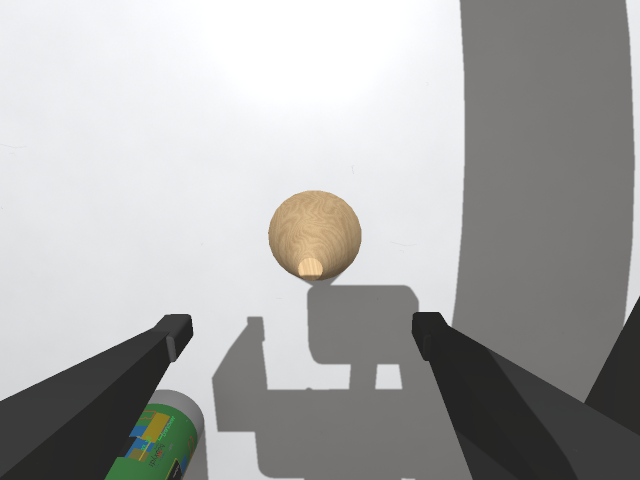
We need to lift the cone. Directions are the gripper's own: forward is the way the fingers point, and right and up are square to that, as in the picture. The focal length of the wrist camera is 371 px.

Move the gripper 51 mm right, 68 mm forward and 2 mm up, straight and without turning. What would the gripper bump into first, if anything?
The cone
